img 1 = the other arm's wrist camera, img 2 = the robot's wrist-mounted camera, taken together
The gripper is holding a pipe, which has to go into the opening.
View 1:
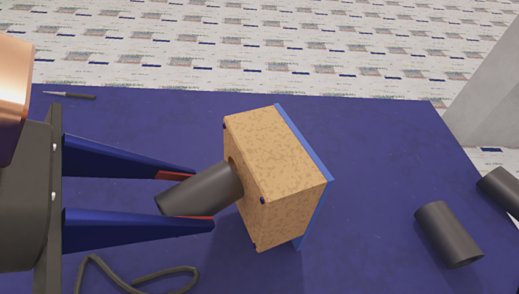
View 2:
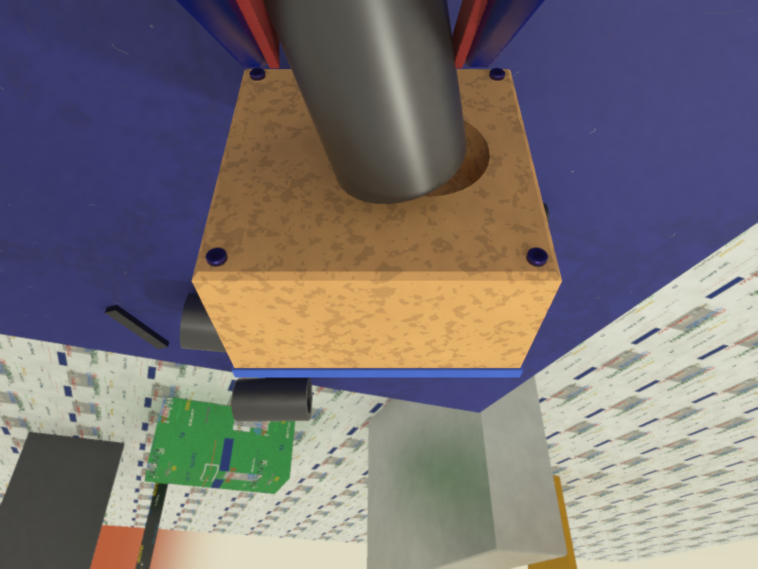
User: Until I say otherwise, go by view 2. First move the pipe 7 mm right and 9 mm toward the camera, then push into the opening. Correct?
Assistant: No. That move goes the wrong way. Tilt the pipe's tail end 14 degrees right, pivoting on its tip. Shift the pipe 7 mm right and 9 mm away from the camera. Then slide it straight in.
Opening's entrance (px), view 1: (234, 175)
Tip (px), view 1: (231, 178)
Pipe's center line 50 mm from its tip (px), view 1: (177, 210)
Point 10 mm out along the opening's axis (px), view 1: (224, 179)
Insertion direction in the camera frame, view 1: [0.91, -0.25, 0.33]
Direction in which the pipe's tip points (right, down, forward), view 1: [0.79, -0.43, 0.44]
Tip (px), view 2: (399, 154)
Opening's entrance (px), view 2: (425, 150)
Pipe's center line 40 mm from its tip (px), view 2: (358, 6)
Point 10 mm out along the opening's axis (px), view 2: (428, 121)
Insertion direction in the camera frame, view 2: [0.00, 0.58, 0.82]
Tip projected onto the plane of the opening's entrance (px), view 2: (398, 170)
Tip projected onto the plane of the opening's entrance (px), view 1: (238, 177)
